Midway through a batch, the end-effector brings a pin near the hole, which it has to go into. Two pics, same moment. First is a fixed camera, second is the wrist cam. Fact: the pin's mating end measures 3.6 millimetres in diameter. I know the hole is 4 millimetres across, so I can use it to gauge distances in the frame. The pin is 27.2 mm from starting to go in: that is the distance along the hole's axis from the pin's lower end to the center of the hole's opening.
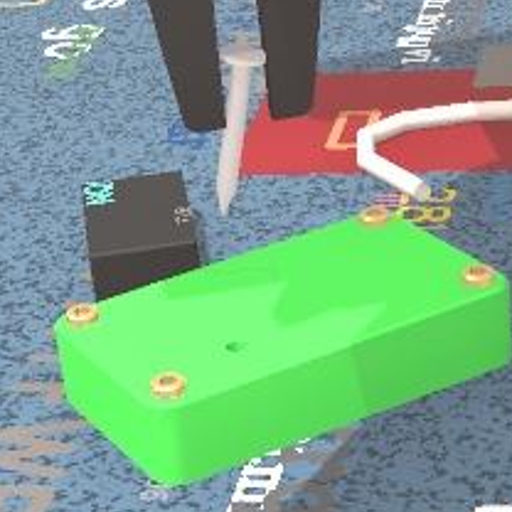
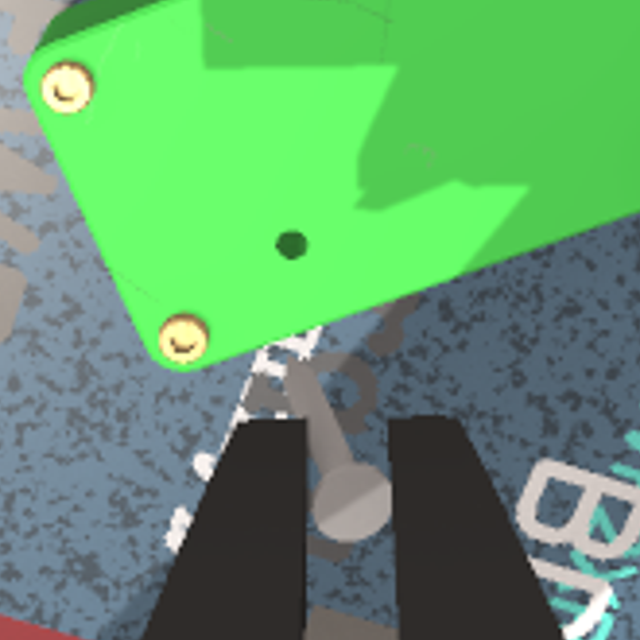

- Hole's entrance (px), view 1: (236,346)
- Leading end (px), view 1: (222,214)
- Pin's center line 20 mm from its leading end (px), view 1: (236,109)
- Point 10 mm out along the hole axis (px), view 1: (230,298)
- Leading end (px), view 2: (289,357)
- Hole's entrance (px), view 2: (292,244)
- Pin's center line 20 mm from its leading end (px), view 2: (329,449)
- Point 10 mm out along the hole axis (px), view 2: (290,278)
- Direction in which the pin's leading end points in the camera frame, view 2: [-0.23, -0.31, 0.92]
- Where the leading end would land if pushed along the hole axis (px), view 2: (294,256)
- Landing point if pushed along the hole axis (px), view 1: (238,350)
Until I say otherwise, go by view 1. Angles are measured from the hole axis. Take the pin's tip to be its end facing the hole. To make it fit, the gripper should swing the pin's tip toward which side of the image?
Right
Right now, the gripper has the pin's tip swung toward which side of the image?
Left
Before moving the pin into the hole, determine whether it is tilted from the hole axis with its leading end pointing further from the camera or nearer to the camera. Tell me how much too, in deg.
0 deg
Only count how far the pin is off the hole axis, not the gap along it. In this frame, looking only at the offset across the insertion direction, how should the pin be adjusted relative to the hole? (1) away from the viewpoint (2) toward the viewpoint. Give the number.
1
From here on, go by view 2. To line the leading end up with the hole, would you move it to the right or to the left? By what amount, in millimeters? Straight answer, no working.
Left, 0.4 mm
